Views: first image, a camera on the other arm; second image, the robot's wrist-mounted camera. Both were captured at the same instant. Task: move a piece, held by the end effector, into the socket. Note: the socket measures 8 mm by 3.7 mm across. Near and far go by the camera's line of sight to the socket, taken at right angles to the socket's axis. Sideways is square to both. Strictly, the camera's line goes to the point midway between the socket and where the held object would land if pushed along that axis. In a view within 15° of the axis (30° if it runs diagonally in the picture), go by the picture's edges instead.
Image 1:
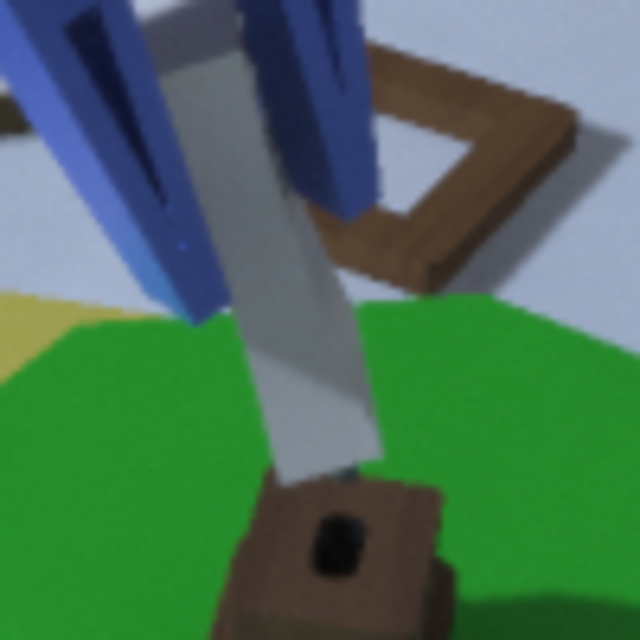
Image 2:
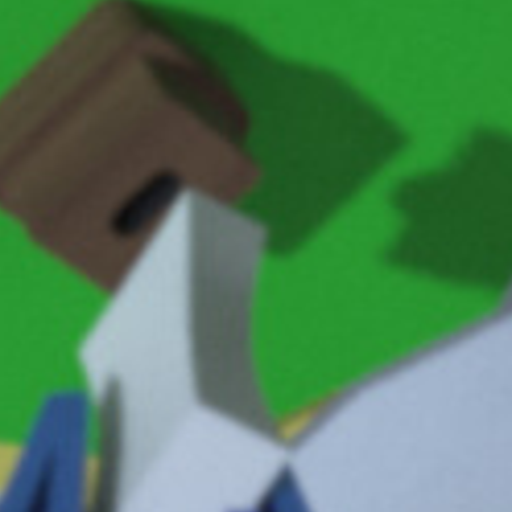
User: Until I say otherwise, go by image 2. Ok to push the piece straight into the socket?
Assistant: Not yet. Tilt the piece's back end 12 degrees to the right and 16 degrees further from the camera, pivoting on its tip. Turn it 16 degrees clockwise, as seen from its back end. Then push it straight in.
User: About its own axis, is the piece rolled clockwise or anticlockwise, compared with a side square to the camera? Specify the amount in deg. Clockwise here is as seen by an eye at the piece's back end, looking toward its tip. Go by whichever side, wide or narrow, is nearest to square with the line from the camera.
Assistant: 32 degrees clockwise
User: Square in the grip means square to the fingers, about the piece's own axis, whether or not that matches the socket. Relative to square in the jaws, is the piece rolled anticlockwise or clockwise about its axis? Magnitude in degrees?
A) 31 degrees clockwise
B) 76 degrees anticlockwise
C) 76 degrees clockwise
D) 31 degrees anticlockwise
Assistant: A
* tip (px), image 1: [345, 468]
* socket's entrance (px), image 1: [338, 546]
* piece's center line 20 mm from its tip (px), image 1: [268, 255]
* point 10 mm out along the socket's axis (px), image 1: [348, 439]
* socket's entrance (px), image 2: [146, 204]
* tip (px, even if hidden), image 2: [171, 251]
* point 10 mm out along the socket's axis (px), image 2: [181, 269]
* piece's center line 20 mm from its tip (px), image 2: [173, 368]
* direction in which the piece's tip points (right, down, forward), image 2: [0.00, -0.35, 0.94]
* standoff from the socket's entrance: 7 mm
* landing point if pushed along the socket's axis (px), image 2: [146, 204]
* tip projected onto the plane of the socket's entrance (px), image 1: [338, 546]
